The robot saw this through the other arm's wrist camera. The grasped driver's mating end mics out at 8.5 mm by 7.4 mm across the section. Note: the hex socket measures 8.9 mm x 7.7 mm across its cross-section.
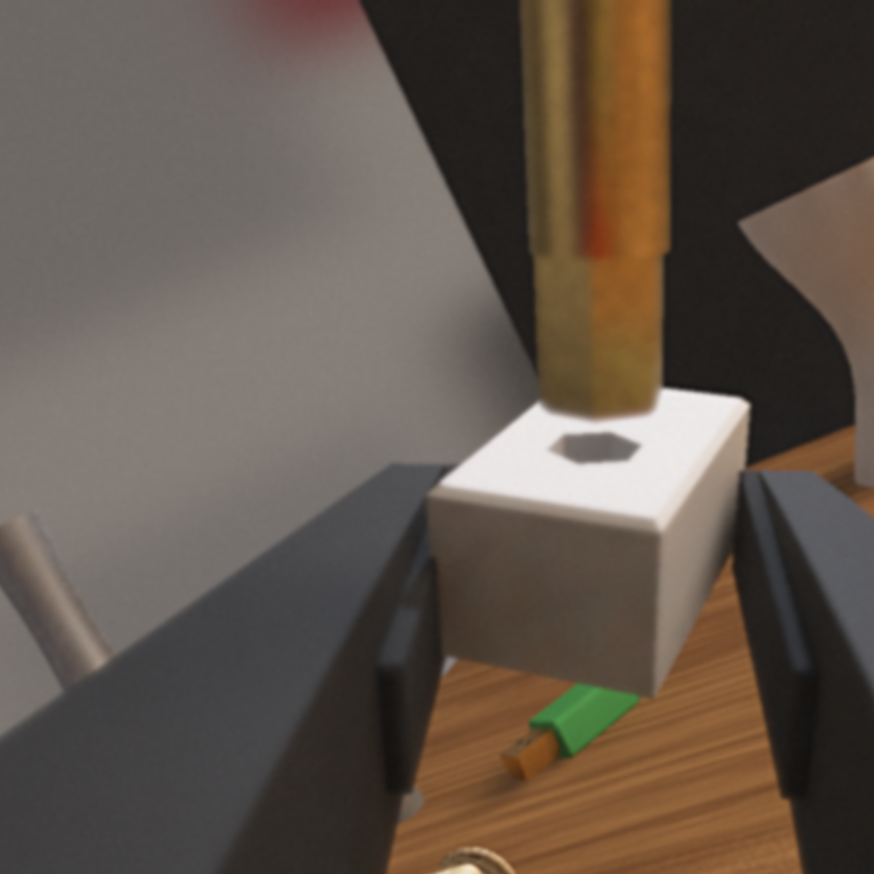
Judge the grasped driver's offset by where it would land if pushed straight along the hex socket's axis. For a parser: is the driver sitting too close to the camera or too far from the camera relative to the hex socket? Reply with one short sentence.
It is too close to the camera.
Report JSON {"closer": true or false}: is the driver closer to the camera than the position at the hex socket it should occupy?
{"closer": true}
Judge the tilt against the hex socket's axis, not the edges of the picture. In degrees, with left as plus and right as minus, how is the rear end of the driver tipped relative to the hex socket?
+2°
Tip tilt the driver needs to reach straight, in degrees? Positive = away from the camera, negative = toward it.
+4°
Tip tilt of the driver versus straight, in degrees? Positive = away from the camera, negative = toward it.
-4°
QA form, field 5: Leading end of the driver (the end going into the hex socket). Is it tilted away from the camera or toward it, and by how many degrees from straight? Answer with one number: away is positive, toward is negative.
-4°
